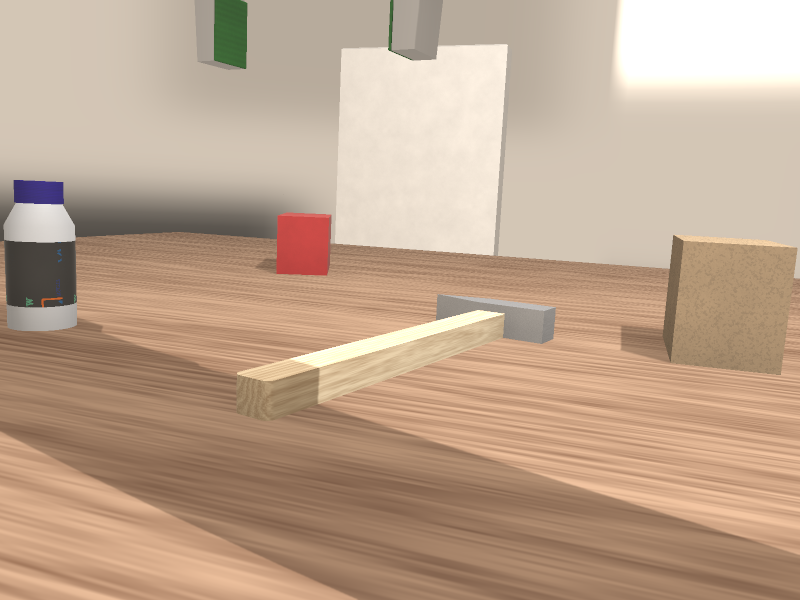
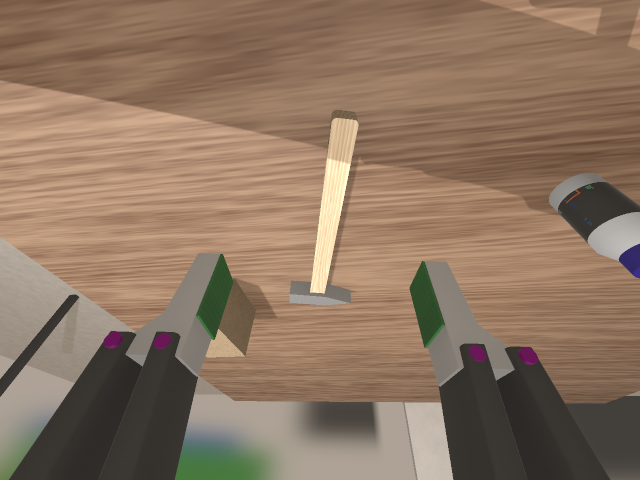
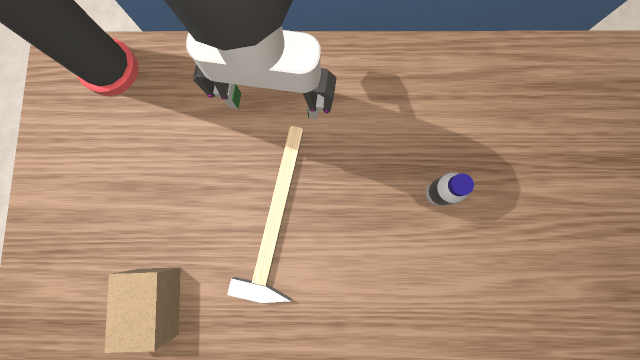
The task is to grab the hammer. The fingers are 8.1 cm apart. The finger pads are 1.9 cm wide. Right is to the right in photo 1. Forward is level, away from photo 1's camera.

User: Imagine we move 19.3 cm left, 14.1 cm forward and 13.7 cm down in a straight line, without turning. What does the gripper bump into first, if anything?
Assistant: The bottle
